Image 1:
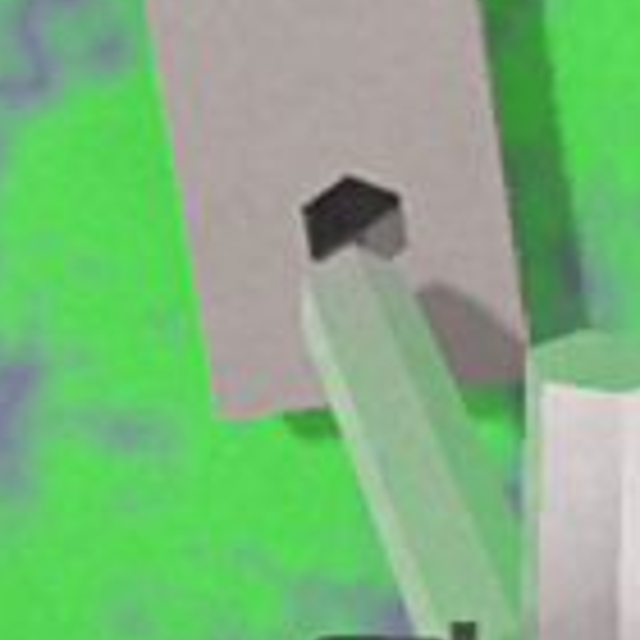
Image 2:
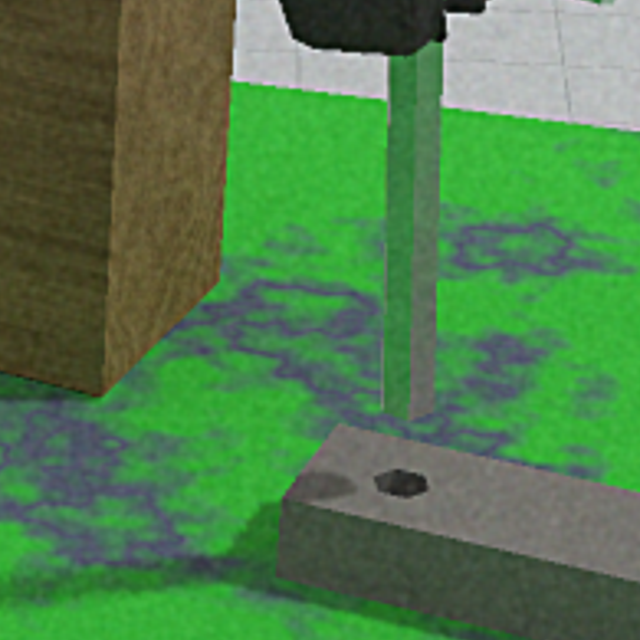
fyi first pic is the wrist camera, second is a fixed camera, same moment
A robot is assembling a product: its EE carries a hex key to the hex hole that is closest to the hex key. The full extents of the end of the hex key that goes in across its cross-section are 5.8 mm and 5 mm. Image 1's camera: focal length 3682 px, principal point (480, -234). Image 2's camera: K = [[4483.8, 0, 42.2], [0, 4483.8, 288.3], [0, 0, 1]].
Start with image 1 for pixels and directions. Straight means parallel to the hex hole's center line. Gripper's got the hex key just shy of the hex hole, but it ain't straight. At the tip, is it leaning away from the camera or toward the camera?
Away
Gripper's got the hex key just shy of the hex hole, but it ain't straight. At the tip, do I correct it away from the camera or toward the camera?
Toward
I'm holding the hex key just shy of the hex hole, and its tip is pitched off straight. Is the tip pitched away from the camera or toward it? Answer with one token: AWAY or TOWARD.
AWAY
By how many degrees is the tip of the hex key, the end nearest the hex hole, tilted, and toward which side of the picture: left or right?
10° to the left
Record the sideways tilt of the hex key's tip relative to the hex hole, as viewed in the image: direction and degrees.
Left, 10°
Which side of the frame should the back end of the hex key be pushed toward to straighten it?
Left
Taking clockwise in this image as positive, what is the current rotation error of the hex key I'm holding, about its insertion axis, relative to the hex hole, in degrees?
+9°
